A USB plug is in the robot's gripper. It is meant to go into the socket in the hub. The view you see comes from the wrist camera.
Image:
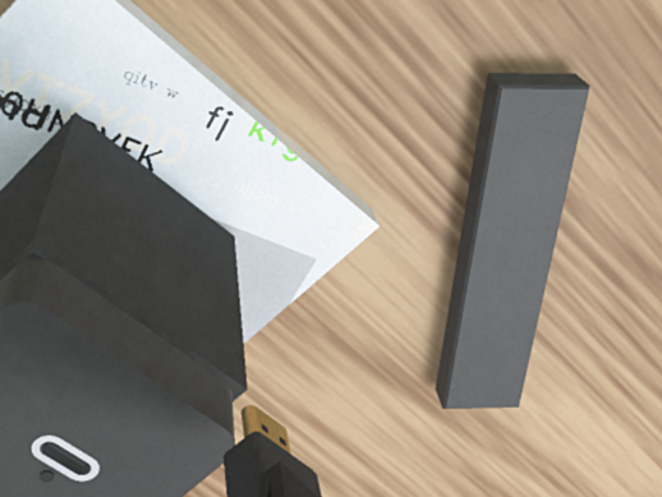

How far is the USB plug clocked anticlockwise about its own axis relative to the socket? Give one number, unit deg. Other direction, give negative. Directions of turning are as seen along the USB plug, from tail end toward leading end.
-3
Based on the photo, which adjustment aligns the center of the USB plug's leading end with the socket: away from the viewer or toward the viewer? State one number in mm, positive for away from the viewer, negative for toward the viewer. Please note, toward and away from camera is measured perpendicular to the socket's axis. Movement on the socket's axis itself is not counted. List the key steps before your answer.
Leading end at (263, 420), socket at (65, 458)
Gap along the axis ≈ 1.5 mm
Pushed straight in, it lands at (263, 412)
Its miss has a component of 47.0 px toward the viewer
Scale that way ≈ 5.32 px/mm
Offset = 47.0 / 5.32 = 8.8 mm
Answer: 8.8
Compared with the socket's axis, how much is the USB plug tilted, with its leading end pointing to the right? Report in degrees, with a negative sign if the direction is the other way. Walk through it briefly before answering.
Leading end at (263, 420)
10 mm back along its center line: (273, 483)
If it were straight, that would be at (270, 481)
The difference has a component of 3.4 px to the right
At about 7.79 px/mm, that's 3.4 / 7.79 = 0.4 mm
Its tail end leans asin(0.4 / 10) = 2° that way, so its leading end points to the left
Answer: -2
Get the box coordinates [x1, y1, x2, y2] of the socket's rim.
[39, 441, 91, 475]
